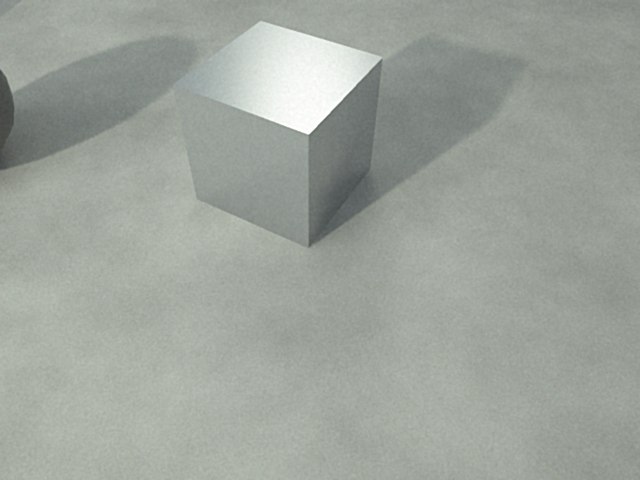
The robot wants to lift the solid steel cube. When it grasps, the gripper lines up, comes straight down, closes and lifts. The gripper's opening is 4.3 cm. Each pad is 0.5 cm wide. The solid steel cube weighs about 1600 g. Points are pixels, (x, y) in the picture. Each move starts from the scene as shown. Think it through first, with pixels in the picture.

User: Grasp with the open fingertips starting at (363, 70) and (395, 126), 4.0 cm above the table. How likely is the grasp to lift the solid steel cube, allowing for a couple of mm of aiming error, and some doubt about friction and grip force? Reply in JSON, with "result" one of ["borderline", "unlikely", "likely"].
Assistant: Way in: clear.
The fingers overlap it by 1.9 cm from their tips.
They meet a corner or a slope.
That's too steep for friction to hold.
Answer: {"result": "unlikely"}

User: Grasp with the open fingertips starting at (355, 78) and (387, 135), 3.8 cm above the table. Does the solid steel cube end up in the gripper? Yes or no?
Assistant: Way in: clear.
The fingers overlap it by 2.0 cm from their tips.
They meet a corner or a slope.
That's too steep for friction to hold.
Answer: No
